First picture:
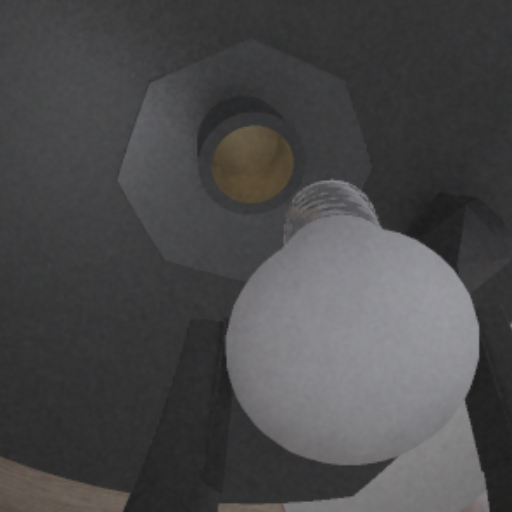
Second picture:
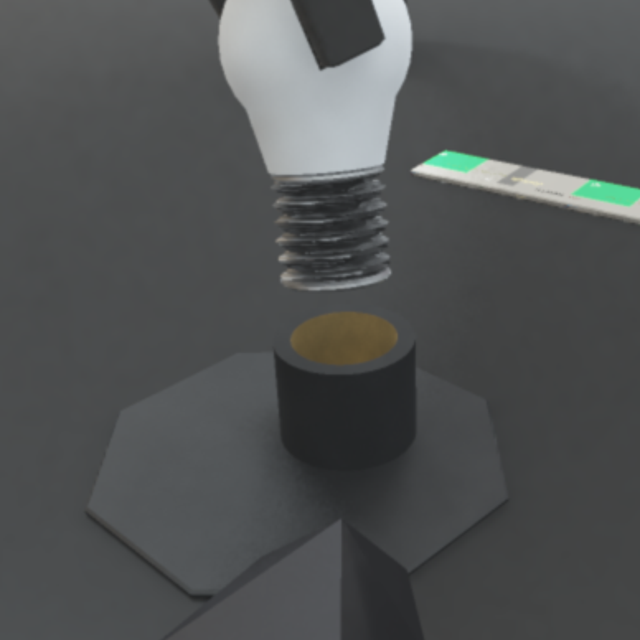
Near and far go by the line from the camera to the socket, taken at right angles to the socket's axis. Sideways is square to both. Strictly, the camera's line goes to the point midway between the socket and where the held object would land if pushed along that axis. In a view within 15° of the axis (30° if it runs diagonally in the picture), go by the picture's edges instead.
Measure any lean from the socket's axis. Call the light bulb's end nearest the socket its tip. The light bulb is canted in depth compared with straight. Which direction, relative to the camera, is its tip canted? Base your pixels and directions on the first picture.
Away from the camera
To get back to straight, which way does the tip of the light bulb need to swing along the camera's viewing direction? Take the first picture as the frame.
Toward the camera
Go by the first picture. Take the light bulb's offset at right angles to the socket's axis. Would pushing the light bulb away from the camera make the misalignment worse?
Yes
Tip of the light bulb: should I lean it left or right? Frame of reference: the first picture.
Left.
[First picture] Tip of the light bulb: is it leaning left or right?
Right.
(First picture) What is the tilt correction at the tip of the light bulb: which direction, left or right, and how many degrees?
Left, 11.4°
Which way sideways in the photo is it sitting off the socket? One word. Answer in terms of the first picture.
right
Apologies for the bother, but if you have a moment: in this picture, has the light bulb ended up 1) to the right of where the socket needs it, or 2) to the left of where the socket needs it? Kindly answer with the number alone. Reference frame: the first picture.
1
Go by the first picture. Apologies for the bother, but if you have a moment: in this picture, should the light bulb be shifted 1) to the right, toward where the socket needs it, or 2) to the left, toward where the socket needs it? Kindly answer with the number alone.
2
